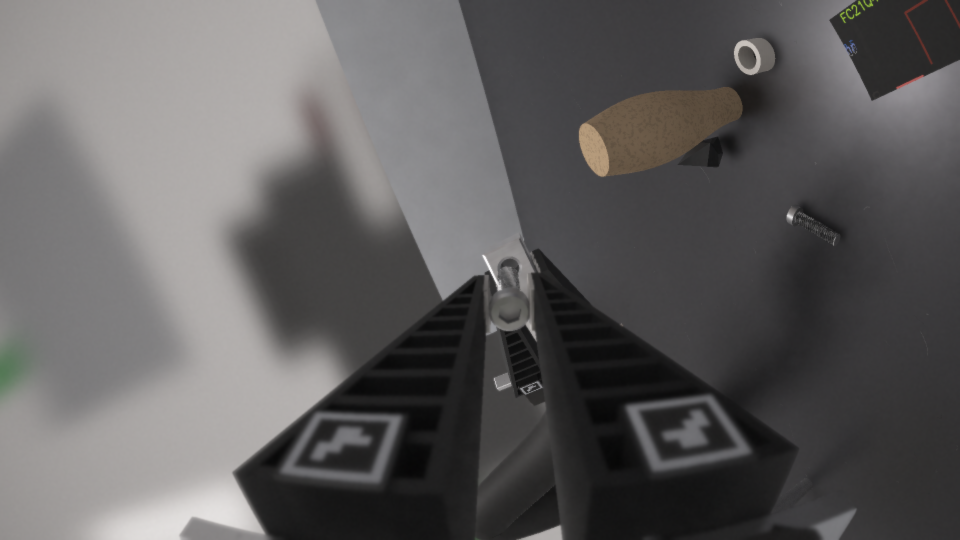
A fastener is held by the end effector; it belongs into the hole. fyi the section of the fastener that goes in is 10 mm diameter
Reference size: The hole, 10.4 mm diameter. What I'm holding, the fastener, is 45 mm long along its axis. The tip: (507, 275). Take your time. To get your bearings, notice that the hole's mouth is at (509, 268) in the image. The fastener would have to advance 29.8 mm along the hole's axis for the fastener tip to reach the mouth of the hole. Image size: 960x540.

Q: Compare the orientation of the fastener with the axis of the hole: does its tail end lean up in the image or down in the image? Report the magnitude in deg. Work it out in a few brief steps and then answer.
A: Tip at (507, 275)
30 mm back along its center line: (509, 298)
If it were straight, that would be at (506, 289)
The difference has a component of 9.2 px down in the image
At about 2.43 px/mm, that's 9.2 / 2.43 = 3.8 mm
Its tail end leans asin(3.8 / 30) = 7° that way, so its tip points up in the image
Answer: down, 7 degrees

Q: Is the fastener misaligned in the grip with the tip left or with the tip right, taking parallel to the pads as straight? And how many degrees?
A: 0 degrees

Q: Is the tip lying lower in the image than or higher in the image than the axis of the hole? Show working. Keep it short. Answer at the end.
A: Tip at (507, 275), hole at (509, 268)
Gap along the axis ≈ 29.8 mm
Pushed straight in, it lands at (509, 265)
Its miss has a component of 2.8 px up in the image
Scale that way ≈ 1.83 px/mm
Offset = 2.8 / 1.83 = 1.5 mm
Answer: higher

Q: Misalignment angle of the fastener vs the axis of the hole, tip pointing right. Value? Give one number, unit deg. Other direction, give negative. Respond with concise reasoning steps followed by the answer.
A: Tip at (507, 275)
30 mm back along its center line: (509, 298)
If it were straight, that would be at (506, 289)
The difference has a component of 2.7 px right
At about 2.49 px/mm, that's 2.7 / 2.49 = 1.1 mm
Its tail end leans asin(1.1 / 30) = 2° that way, so its tip points left
Answer: -2

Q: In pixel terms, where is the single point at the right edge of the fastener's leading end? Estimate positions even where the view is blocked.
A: (518, 275)

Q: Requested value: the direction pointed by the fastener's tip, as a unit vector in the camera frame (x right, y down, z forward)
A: [0.03, -0.30, 0.95]

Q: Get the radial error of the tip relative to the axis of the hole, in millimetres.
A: 1.6 mm
